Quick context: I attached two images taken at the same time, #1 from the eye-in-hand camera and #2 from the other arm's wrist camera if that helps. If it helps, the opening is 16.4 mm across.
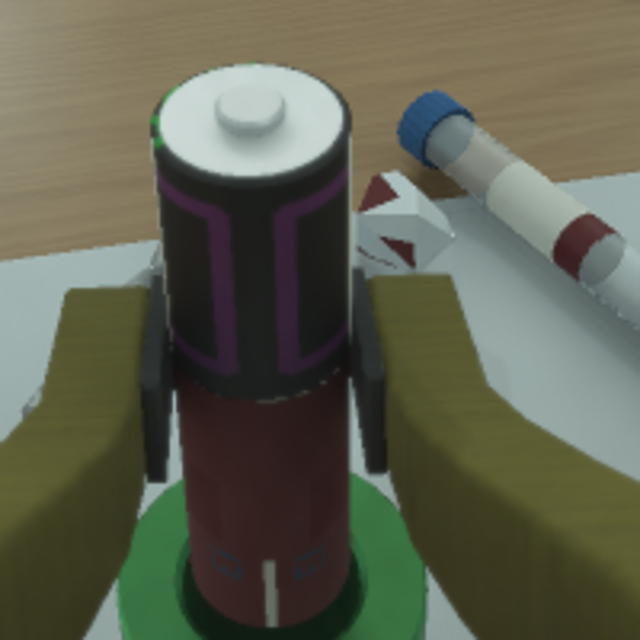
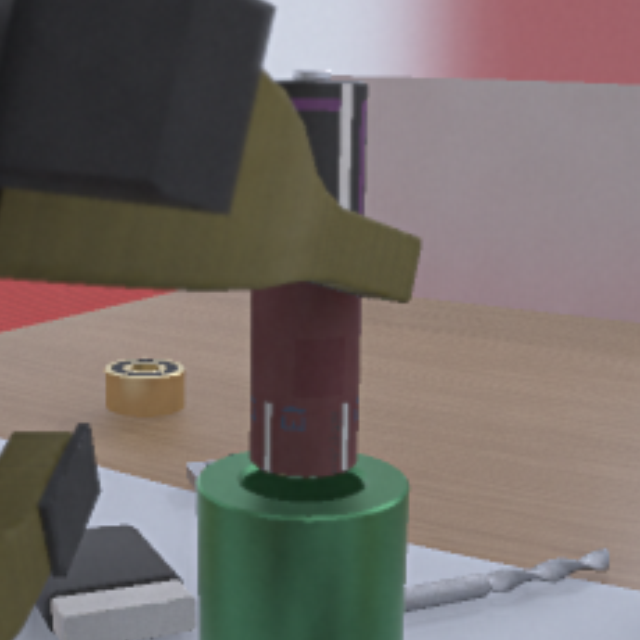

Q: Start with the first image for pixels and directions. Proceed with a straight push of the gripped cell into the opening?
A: Yes. It's lined up and straight, so slide it straight in.
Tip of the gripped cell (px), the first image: (270, 558)
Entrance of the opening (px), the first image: (271, 575)
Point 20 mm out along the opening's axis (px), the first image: (264, 427)
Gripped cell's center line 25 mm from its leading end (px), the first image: (261, 365)
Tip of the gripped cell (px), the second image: (303, 461)
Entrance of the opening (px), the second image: (303, 478)
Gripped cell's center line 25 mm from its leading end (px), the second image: (307, 276)
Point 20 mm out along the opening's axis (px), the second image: (305, 333)
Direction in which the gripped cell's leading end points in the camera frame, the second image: [-0.03, 0.99, 0.12]
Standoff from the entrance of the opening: 2 mm
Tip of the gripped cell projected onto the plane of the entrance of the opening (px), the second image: (303, 478)
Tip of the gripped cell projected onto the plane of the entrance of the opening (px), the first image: (271, 575)
